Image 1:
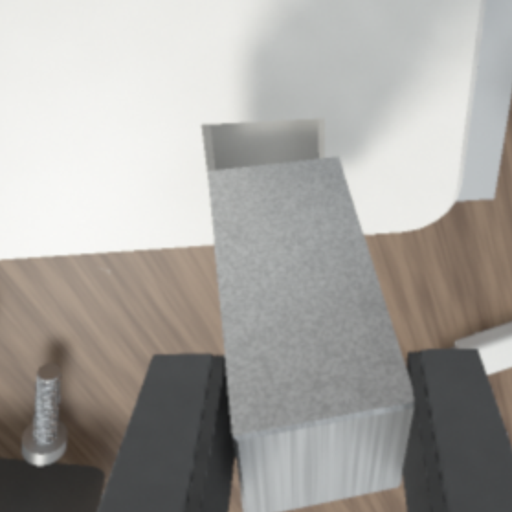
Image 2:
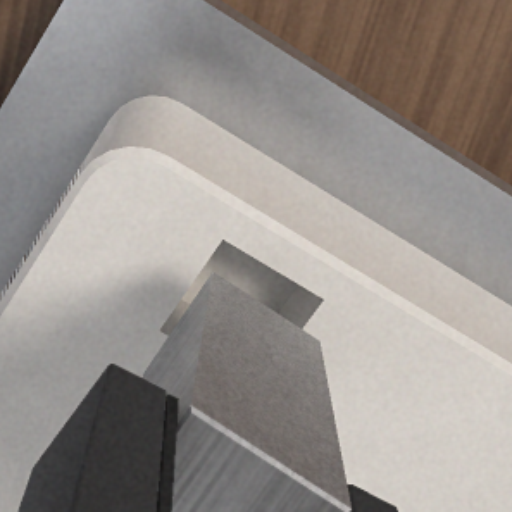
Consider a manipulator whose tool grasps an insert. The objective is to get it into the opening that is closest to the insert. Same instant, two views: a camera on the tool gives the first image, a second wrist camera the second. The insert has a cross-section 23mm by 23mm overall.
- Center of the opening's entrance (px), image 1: [266, 171]
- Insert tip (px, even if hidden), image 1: [275, 208]
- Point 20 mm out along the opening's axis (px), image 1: [268, 236]
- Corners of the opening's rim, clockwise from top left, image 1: [200, 124], [324, 118], [325, 212], [212, 220]
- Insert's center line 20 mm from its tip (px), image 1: [292, 293]
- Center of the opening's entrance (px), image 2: [241, 315]
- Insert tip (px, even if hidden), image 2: [231, 355]
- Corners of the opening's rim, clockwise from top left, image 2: [222, 239], [324, 299], [258, 387], [159, 330]
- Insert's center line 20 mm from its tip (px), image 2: [227, 411]
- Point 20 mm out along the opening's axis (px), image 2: [241, 375]
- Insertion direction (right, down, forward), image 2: [0.02, -0.26, 0.97]
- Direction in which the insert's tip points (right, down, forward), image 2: [0.05, -0.11, 0.99]
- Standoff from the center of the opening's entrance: 0.0137 m
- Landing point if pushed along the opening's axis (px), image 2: [231, 316]
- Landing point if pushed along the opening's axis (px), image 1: [273, 165]

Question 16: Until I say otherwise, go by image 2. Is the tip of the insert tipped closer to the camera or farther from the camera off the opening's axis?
Farther

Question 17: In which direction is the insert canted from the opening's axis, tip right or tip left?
Right
